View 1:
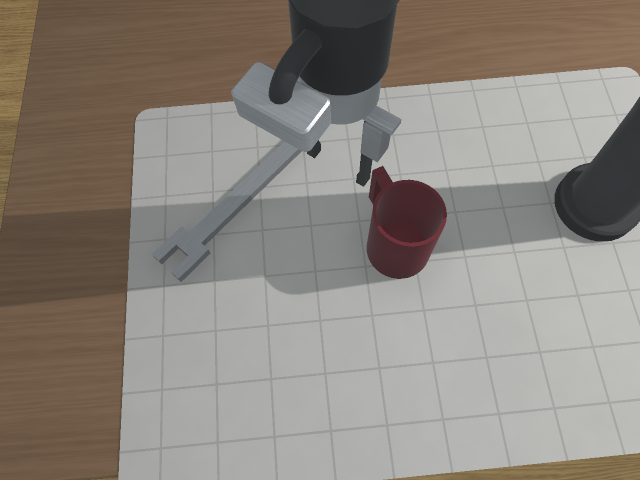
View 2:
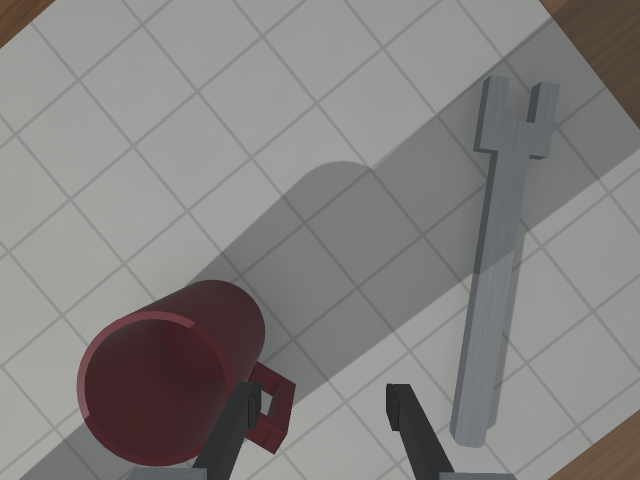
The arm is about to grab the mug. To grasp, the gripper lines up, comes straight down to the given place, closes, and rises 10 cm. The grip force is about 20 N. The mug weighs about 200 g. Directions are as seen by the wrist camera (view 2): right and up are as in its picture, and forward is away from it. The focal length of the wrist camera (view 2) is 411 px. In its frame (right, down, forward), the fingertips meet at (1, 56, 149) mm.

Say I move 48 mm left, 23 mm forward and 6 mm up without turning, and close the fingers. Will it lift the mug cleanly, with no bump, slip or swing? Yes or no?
No

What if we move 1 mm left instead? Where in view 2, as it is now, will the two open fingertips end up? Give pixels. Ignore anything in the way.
(259, 393) and (384, 395)

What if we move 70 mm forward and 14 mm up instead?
(280, 319) and (364, 320)

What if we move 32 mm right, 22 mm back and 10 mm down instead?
(353, 454) and (500, 456)

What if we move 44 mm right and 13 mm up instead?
(384, 357) and (508, 359)

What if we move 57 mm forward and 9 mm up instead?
(277, 333) and (367, 334)

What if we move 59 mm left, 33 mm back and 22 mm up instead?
(34, 361) and (193, 364)

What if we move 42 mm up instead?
(261, 279) and (385, 280)

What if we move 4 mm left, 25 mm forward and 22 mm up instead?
(260, 321) and (367, 322)
